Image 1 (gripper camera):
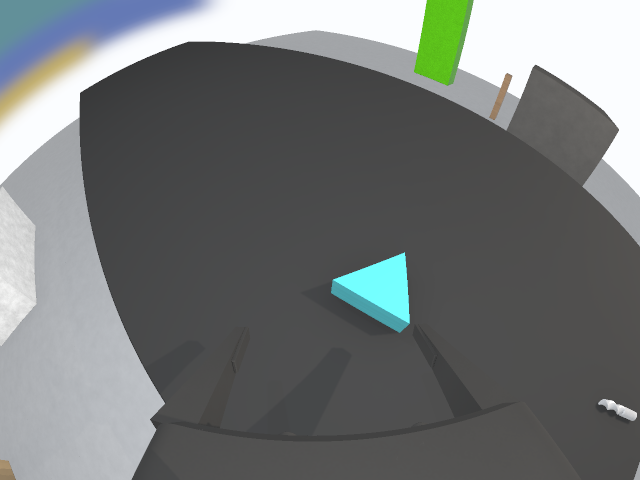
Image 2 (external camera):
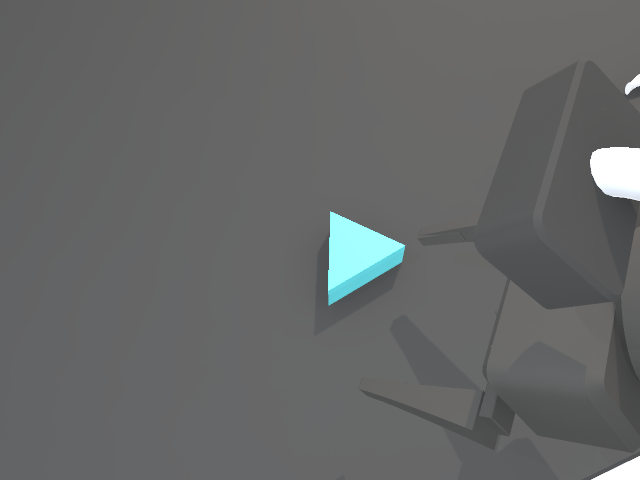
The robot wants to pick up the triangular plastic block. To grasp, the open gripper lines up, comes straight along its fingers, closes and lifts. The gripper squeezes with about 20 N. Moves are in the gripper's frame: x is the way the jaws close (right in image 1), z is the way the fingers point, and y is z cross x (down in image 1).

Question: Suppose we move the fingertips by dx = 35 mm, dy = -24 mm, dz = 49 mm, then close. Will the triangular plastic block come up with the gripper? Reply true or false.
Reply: false

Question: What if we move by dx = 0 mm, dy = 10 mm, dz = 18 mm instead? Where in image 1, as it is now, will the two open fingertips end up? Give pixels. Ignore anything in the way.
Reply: (257, 330) and (401, 327)
